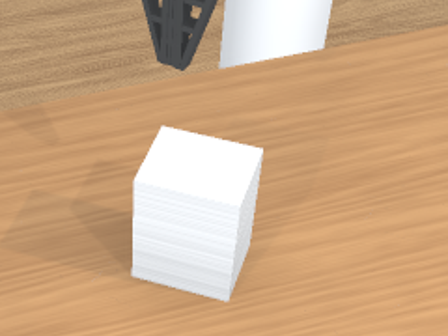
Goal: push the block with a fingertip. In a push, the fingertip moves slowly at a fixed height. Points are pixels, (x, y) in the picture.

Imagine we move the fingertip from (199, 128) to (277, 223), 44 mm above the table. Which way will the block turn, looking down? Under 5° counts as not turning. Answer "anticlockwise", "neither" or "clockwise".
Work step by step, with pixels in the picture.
In the picture, it goes mostly down.
The center of mass is at (195, 214). Projected to the push's height, it's at (196, 203).
The push's line passes right of the center of mass.
Pushing down, right of the center of mass, turns it clockwise.
Answer: clockwise
